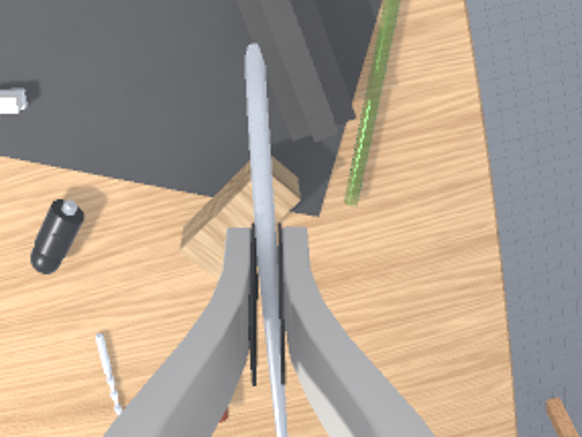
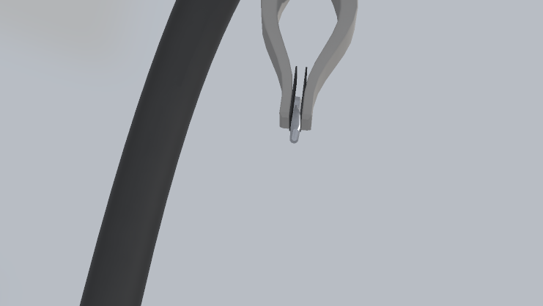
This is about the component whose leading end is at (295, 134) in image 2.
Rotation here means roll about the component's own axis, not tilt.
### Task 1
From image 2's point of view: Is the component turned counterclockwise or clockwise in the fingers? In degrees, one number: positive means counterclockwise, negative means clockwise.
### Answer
-5.6
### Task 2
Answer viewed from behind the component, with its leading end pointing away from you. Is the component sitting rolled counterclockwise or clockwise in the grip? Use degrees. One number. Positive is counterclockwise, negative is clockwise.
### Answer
5.6
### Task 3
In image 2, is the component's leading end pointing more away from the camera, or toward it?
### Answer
toward
